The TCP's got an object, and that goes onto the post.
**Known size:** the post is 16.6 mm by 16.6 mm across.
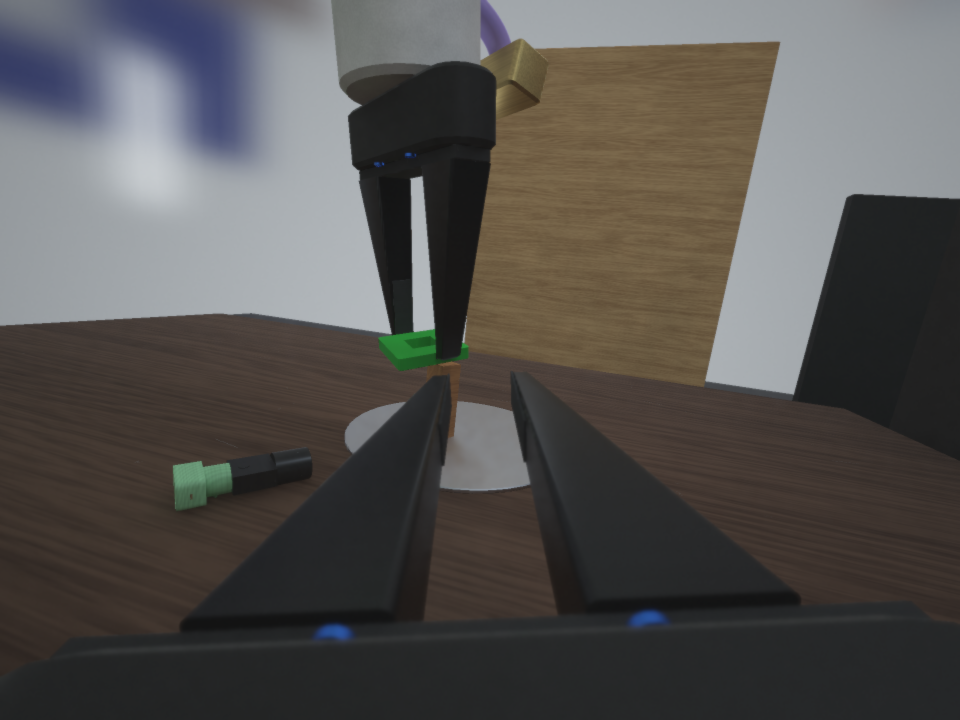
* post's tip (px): (444, 362)
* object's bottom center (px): (422, 353)
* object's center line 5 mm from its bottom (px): (422, 345)
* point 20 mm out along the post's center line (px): (447, 334)
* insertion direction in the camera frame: [-0.11, 0.98, 0.19]
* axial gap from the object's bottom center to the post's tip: 12.0 mm
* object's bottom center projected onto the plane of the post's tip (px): (421, 372)
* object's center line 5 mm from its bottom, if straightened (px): (423, 345)

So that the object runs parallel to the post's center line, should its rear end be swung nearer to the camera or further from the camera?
further

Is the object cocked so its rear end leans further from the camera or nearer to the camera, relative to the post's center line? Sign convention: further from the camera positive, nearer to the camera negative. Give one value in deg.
-10

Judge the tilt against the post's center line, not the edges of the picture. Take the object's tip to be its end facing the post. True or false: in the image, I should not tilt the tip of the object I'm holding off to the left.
False

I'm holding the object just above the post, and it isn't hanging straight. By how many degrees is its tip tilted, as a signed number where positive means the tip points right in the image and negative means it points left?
7°

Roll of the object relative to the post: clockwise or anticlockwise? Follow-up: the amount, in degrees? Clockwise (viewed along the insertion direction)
clockwise, 17 degrees

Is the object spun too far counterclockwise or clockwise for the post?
Clockwise

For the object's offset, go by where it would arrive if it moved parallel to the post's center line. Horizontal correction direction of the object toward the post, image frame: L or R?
R

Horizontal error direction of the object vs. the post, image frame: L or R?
L

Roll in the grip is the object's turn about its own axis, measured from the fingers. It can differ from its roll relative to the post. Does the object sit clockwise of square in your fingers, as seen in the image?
Yes

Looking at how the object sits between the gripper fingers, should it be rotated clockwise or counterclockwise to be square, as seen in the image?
Counterclockwise

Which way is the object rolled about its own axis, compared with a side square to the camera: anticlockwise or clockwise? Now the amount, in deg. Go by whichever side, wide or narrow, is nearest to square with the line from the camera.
anticlockwise, 19 degrees

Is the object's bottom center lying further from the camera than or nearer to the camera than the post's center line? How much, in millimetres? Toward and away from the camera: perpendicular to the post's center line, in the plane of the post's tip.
Hard to tell from this view: somewhere between 41.0 mm nearer and 27.0 mm nearer. A closer look or another angle would help.
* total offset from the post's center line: 36.6 mm
